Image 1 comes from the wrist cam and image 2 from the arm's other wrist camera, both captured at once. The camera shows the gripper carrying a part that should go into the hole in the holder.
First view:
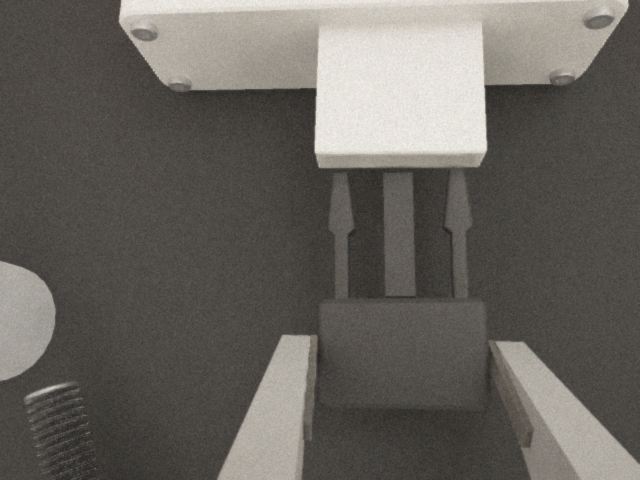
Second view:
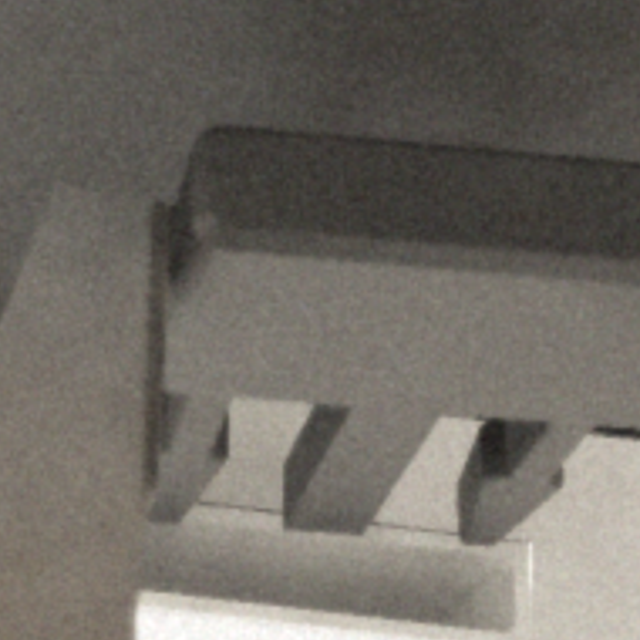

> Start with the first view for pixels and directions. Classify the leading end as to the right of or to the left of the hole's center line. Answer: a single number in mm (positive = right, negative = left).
-0.2

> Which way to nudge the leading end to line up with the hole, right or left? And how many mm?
Right, 0.2 mm

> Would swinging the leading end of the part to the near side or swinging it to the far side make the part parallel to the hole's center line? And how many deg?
Far side, 5 degrees

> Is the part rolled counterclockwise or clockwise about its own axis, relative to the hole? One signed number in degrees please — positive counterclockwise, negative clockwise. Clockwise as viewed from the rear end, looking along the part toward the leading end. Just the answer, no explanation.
2

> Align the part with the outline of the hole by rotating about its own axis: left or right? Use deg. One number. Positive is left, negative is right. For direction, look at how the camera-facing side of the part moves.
-2

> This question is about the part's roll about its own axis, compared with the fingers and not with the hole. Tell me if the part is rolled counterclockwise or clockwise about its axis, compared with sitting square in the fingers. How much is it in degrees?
Counterclockwise, 7 degrees

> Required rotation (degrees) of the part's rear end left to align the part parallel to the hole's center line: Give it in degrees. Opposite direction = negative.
1

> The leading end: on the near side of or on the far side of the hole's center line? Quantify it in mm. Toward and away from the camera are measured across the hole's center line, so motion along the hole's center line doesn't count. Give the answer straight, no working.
Far side, 5.0 mm

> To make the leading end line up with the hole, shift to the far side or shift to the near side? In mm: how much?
Near side, 5.0 mm

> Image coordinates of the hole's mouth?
(398, 160)

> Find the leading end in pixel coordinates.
(397, 173)

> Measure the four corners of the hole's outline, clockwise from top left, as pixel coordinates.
(322, 156), (477, 155), (473, 165), (325, 166)

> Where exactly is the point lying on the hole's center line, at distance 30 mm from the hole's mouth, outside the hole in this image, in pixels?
(398, 303)

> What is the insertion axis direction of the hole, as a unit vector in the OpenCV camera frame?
[0.03, -0.97, 0.23]

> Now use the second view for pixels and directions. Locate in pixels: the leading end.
(321, 502)

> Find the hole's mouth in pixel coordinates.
(315, 571)

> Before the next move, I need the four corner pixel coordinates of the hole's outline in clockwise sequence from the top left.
(115, 508), (515, 557), (516, 634), (108, 586)

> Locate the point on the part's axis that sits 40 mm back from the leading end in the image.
(454, 273)

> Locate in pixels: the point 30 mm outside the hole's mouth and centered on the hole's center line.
(420, 461)

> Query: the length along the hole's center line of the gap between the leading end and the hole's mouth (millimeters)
1.0 mm

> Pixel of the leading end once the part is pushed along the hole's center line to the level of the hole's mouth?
(318, 505)

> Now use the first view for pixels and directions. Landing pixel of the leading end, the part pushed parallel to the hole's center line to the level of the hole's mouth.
(397, 169)

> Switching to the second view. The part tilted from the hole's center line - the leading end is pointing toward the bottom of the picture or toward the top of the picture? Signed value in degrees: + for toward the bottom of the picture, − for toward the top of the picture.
5

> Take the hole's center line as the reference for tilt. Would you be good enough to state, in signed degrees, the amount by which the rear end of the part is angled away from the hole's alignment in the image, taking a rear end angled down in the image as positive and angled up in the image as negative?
-5°
